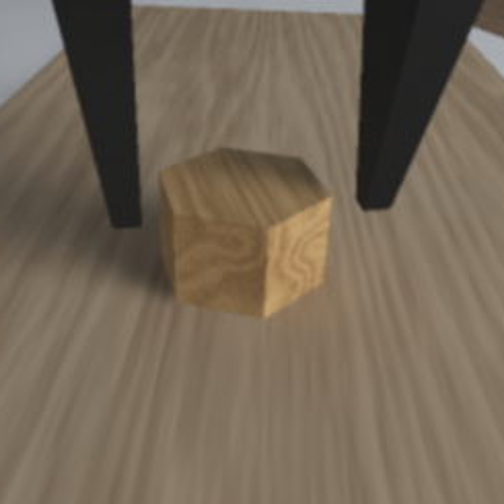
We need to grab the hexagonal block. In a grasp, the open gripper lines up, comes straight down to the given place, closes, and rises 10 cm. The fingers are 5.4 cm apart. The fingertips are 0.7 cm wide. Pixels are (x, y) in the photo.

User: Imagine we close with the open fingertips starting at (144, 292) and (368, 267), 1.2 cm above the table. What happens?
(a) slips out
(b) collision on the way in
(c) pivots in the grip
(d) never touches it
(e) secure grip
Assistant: a
